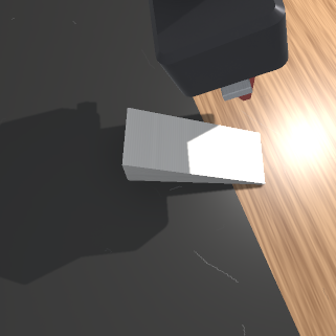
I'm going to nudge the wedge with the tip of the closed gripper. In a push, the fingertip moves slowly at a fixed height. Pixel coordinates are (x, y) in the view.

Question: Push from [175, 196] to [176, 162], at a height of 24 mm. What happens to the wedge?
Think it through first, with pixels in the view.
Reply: In the view, it goes mostly up.
The center of mass is at [177, 150]. Projected to the push's height, it's at [178, 145].
The push's line passes through the center of mass.
Pushing up, through the center of mass, slides it with almost no turn.
Answer: It slides along with almost no turn.
